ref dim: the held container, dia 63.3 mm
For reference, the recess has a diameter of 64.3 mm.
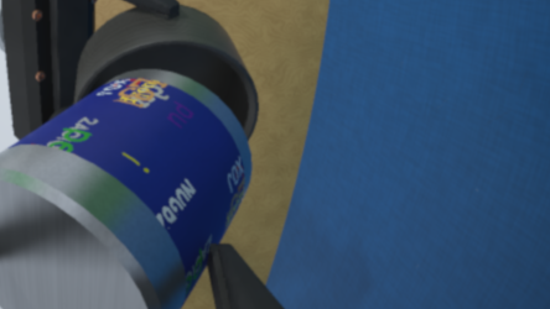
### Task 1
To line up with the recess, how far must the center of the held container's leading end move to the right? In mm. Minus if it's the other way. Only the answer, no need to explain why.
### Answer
2.6
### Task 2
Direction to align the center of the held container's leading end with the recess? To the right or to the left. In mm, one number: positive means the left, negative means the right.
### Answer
-2.6
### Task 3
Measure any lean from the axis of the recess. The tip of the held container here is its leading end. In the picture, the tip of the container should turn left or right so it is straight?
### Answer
left
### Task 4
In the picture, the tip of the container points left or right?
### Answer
right
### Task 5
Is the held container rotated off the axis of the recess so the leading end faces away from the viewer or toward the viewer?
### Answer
away
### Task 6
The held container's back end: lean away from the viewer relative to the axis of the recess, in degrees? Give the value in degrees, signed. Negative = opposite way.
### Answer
-14
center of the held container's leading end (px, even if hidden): (165, 151)
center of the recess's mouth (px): (167, 123)
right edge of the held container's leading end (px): (247, 155)
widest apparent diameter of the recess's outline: 169 px
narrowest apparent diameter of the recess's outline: 131 px
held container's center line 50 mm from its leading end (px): (84, 237)
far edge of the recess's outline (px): (176, 181)
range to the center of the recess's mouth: 17.6 cm
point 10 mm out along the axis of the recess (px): (170, 140)
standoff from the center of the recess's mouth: 16.4 mm
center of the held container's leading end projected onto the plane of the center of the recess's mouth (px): (160, 123)
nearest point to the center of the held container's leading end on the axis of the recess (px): (172, 151)
